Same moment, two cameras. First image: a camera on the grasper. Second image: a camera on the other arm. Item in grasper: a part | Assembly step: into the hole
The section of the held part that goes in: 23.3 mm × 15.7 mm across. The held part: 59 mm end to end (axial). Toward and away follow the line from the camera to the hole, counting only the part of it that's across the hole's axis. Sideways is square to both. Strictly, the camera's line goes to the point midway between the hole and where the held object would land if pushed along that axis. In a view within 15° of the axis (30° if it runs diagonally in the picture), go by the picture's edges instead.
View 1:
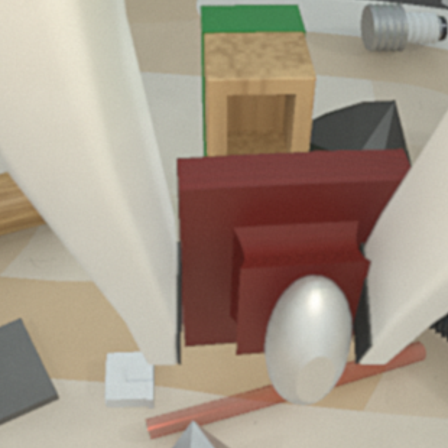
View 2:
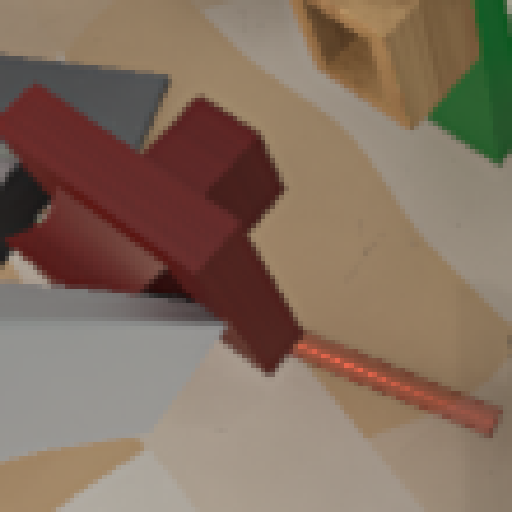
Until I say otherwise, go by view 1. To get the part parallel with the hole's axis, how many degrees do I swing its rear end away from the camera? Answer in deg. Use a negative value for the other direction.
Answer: 1
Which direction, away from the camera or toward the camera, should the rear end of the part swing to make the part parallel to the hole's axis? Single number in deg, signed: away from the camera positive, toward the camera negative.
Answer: 1
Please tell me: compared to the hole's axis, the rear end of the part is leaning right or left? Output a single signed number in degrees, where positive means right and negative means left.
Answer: 3
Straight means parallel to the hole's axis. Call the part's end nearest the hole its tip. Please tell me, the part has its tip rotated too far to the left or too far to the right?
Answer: Too far to the left.
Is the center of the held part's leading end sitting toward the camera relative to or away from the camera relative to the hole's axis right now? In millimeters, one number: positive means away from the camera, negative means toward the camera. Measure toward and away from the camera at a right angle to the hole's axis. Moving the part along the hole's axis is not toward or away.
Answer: -4.3
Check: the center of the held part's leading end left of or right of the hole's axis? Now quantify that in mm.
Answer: 0.8 mm right
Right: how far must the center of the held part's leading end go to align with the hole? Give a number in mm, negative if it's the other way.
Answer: -0.8
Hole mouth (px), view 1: [259, 132]
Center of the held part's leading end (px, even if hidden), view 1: [271, 187]
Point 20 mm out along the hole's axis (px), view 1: [266, 178]
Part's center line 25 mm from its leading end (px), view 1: [288, 259]
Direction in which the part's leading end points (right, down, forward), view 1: [-0.09, -0.78, 0.62]
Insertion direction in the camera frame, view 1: [-0.03, -0.79, 0.61]
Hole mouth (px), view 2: [346, 54]
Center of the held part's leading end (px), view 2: [245, 142]
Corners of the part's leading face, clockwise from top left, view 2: [202, 95], [260, 132], [285, 187], [231, 152]
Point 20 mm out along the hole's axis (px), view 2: [280, 122]
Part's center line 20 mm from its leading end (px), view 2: [172, 222]
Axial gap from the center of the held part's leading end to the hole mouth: 28.5 mm
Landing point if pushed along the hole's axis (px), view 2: [343, 43]
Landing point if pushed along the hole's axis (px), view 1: [261, 120]
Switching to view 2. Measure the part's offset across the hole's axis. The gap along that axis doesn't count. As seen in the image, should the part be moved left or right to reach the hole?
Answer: Right
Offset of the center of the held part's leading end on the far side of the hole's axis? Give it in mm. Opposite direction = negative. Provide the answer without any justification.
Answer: -3.8
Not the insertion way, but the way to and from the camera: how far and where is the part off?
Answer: 3.8 mm too close to the camera
